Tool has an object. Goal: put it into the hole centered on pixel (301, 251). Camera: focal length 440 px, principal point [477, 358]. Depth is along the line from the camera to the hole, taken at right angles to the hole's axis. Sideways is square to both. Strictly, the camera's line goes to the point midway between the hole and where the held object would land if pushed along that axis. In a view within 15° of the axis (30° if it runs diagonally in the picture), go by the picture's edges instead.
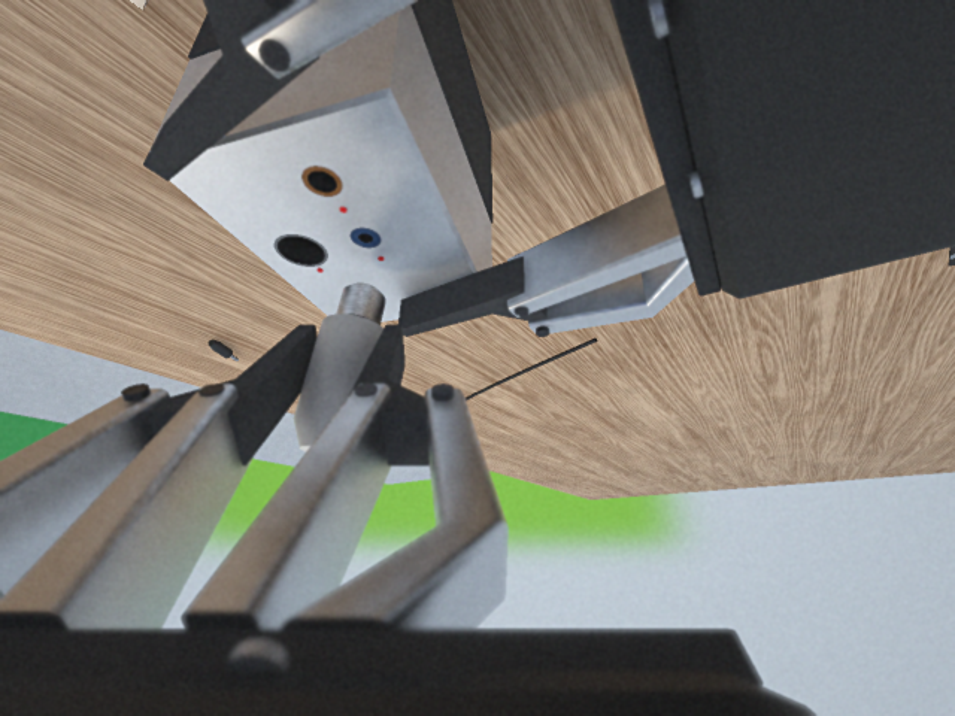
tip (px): [365, 291]
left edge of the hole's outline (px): [277, 245]
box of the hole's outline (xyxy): [277, 236, 325, 264]
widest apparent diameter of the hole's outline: 49 px
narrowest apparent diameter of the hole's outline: 26 px
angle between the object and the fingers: 40.1 degrees
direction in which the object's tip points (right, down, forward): [0.11, -0.90, 0.42]
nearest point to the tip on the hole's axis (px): [296, 276]
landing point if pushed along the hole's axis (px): [369, 266]
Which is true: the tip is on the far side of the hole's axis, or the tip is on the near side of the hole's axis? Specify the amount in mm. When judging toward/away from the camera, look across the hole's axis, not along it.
0.2 mm to the far side
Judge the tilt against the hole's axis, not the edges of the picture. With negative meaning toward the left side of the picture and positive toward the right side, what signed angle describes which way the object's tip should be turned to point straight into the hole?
-5.8°
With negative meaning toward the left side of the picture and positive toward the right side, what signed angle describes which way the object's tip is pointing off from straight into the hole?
+5.8°
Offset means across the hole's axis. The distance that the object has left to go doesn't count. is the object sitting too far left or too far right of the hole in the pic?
too far right
